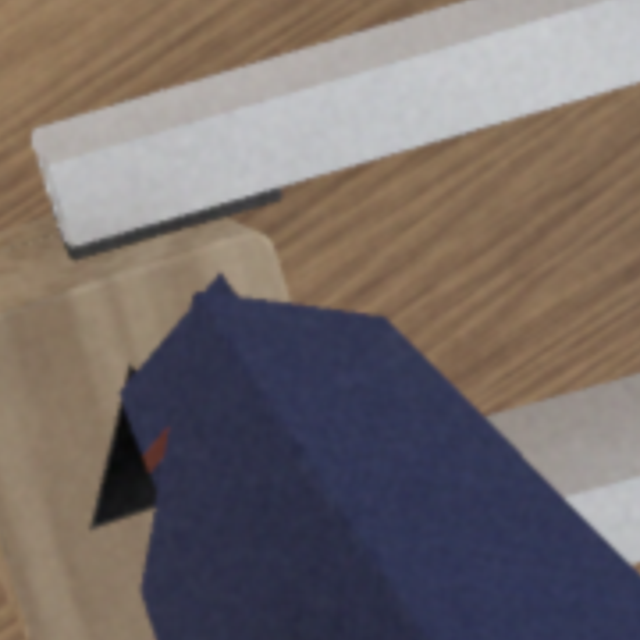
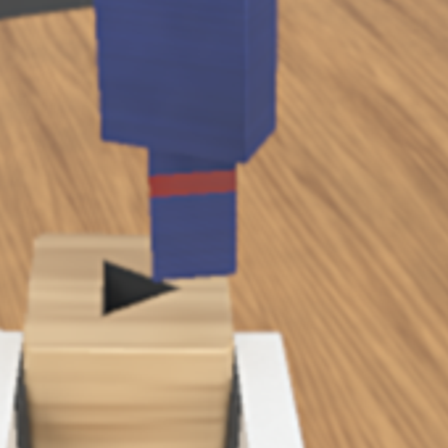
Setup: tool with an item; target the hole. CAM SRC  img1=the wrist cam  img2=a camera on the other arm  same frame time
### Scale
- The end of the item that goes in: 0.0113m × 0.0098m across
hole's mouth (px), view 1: (157, 456)
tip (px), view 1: (203, 357)
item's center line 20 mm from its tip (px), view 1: (264, 463)
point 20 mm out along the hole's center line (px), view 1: (239, 546)
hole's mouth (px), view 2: (128, 287)
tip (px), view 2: (191, 266)
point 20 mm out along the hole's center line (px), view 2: (130, 168)
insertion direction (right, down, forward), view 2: [-0.04, 0.79, 0.61]
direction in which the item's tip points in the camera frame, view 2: [0.02, 0.86, 0.51]
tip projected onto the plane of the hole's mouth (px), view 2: (189, 306)
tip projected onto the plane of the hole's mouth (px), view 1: (176, 336)

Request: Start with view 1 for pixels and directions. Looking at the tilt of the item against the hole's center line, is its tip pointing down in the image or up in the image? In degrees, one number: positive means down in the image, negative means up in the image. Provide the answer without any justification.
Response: -5

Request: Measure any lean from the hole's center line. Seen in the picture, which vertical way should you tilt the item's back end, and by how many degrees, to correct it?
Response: Up, 5°

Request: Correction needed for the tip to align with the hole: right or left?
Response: left

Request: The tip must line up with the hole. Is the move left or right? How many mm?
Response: 1.4 mm left

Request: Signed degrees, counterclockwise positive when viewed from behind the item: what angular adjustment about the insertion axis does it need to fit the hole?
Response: +25

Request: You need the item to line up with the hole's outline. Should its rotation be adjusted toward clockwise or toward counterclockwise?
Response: It should be adjusted toward counterclockwise.

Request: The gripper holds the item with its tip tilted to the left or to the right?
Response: The tip is tilted to the right.

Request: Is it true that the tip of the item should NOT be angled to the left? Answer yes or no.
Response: no

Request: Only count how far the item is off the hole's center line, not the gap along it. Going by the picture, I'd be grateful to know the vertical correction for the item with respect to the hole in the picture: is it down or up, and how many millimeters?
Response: Down, 9.2 mm

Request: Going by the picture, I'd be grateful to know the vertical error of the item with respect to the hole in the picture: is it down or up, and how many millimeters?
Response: Up, 9.2 mm
